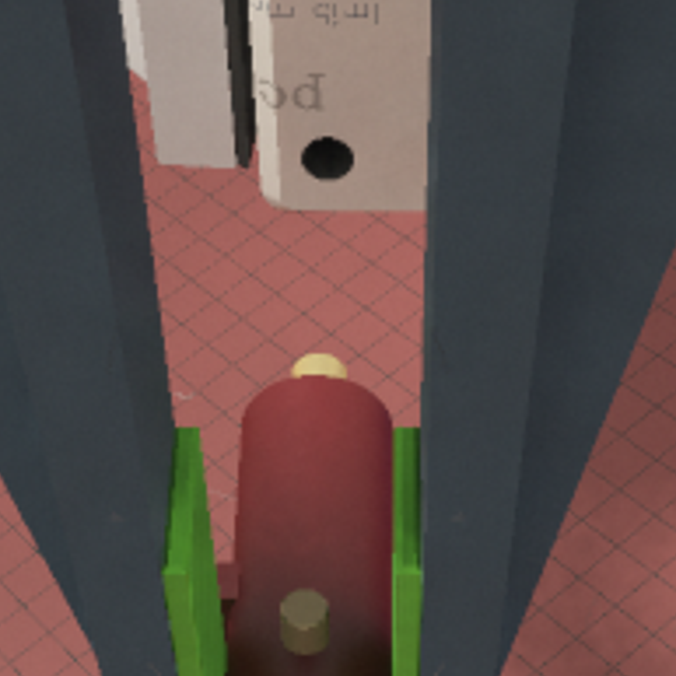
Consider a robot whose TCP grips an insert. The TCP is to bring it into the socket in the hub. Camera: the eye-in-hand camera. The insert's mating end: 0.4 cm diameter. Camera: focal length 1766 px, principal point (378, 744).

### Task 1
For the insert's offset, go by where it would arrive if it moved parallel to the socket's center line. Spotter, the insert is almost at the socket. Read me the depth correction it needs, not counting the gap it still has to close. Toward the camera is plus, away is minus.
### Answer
-4.0 mm

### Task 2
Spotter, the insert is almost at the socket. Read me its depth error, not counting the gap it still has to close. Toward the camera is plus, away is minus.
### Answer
+4.0 mm

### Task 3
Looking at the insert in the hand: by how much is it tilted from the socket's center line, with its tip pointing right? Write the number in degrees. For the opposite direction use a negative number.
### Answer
0

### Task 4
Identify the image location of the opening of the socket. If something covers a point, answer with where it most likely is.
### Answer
(327, 159)

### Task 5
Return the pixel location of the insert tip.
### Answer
(319, 372)

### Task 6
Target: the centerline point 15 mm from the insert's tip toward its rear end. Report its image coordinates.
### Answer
(314, 530)

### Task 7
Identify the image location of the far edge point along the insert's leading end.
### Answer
(318, 392)

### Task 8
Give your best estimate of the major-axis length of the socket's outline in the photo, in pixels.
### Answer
53

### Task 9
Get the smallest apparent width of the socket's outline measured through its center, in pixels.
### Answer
44

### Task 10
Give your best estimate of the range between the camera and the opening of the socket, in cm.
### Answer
15.7 cm

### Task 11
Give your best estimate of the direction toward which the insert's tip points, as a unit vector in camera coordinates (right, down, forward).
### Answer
[0.01, -0.83, 0.55]

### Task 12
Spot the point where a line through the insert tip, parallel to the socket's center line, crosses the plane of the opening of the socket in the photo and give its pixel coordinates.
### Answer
(326, 118)
